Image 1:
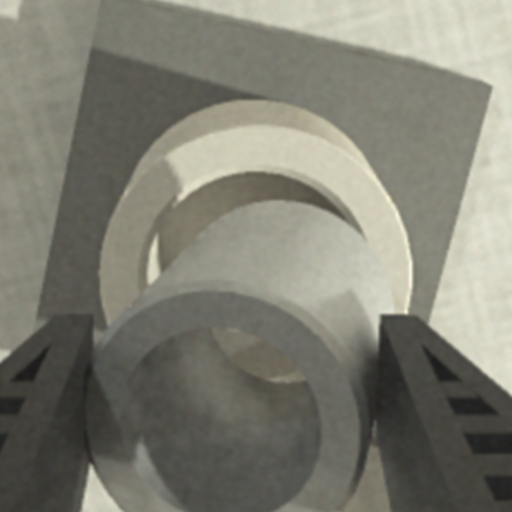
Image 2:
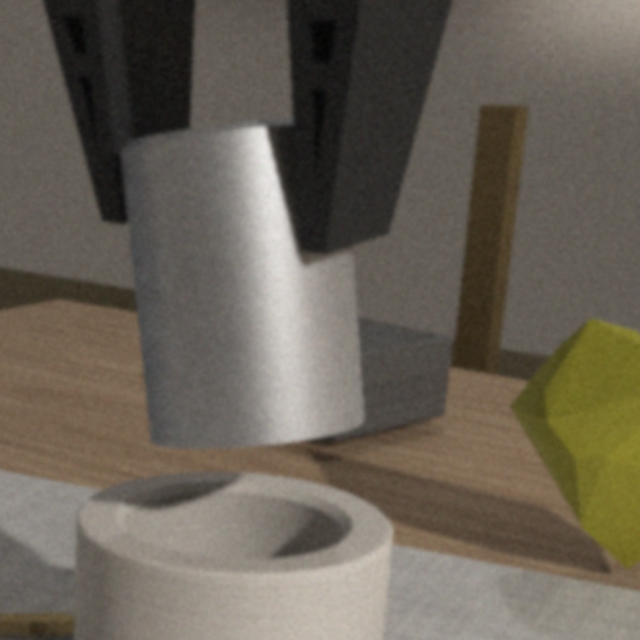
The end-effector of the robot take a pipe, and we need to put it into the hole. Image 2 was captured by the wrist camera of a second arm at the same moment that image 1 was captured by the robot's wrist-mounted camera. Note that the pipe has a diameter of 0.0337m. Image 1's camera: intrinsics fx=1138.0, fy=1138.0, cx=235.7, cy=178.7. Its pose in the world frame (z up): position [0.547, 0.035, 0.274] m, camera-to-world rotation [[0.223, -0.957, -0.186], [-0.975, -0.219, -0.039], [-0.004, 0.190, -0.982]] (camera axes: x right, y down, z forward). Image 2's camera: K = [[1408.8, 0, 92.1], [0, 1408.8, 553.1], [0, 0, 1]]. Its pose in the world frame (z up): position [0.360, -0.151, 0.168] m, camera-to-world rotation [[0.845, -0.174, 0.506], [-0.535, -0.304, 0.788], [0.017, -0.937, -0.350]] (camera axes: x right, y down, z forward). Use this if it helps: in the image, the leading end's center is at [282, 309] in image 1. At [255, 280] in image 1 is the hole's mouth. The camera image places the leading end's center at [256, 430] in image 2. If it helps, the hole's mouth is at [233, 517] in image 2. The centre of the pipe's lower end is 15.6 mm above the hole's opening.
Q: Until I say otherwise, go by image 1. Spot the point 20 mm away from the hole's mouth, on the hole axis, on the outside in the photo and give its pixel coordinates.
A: [257, 317]
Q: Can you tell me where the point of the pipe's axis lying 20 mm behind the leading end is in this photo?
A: [259, 352]
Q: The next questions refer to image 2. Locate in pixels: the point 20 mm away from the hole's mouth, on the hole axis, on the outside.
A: [239, 398]
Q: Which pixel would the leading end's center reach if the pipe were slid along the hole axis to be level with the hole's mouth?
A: [250, 523]
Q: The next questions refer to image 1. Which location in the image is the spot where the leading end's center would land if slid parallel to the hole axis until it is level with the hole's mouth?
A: [278, 280]
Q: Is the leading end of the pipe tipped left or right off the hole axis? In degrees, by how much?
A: Right, 10.8°
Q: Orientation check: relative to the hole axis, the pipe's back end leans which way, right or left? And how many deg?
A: Left, 10.8°
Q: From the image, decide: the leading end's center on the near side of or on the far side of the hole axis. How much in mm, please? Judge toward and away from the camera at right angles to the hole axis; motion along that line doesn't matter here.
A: Far side, 0.5 mm
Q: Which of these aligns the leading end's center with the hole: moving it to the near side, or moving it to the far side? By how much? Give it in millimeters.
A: Near side, 0.5 mm
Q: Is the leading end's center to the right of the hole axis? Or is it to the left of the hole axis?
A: Right
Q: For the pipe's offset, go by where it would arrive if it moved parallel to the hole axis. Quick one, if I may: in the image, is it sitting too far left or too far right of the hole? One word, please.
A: right
